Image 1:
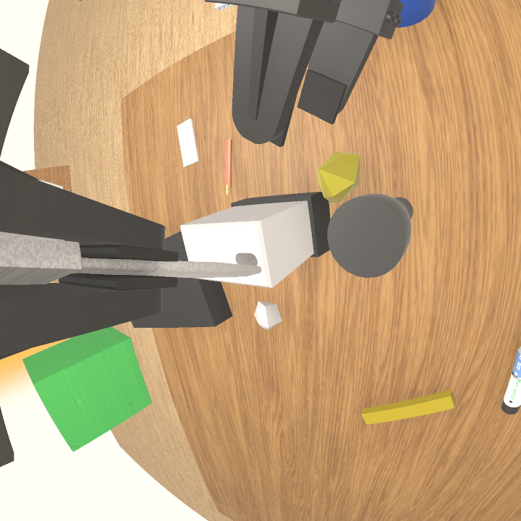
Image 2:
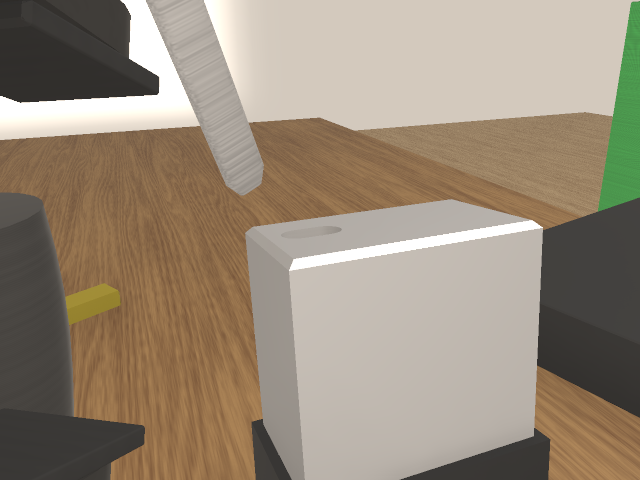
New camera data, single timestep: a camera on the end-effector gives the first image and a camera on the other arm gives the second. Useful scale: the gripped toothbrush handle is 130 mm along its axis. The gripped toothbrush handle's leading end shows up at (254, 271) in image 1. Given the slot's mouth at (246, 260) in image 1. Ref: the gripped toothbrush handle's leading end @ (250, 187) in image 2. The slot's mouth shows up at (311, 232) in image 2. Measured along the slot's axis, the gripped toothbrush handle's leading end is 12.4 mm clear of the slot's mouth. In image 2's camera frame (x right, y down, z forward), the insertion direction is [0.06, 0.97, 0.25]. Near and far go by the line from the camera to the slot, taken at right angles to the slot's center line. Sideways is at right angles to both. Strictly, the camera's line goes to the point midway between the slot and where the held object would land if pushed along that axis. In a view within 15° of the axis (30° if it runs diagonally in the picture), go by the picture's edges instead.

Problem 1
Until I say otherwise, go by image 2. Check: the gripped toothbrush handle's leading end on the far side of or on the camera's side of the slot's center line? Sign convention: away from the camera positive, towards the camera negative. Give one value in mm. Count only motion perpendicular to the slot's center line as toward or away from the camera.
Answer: -3.6
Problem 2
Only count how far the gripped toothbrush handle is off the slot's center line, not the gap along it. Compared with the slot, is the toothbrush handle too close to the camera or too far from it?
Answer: Too close
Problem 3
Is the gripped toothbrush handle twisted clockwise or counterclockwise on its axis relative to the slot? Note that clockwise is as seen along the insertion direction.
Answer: counterclockwise
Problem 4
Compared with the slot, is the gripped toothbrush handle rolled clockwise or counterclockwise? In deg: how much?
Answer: counterclockwise, 14°
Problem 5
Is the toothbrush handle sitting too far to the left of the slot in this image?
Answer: Yes
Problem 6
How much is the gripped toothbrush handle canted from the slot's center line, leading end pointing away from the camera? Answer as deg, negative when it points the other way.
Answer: 28
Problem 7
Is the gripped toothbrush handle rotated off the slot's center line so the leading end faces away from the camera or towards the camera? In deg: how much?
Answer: away, 28°
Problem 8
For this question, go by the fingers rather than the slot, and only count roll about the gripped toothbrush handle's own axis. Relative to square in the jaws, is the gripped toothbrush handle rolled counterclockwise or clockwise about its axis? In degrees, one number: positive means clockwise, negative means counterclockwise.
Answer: -15
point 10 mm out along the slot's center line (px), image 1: (234, 267)
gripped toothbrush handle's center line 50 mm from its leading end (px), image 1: (209, 270)
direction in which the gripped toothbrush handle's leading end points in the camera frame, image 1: [0.27, 0.04, 0.96]
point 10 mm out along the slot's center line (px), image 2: (309, 191)
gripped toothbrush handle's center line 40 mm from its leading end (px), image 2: (183, 19)
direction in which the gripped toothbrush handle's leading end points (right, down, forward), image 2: [0.22, 0.70, 0.68]
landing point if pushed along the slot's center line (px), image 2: (255, 240)
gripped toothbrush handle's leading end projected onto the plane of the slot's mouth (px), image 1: (267, 262)
